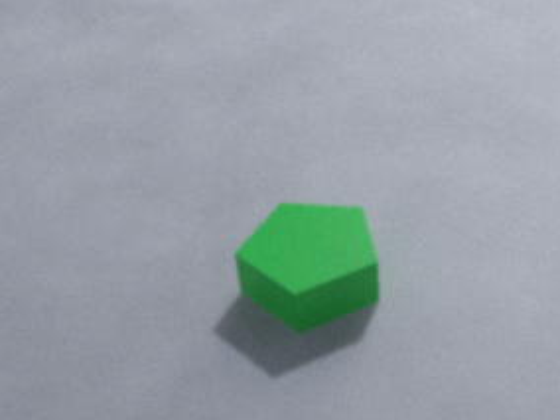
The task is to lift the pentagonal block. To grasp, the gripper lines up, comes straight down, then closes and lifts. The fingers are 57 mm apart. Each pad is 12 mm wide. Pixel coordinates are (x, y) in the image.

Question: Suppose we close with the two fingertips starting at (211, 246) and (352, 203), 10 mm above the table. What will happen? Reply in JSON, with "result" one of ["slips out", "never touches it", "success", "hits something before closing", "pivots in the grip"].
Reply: {"result": "slips out"}
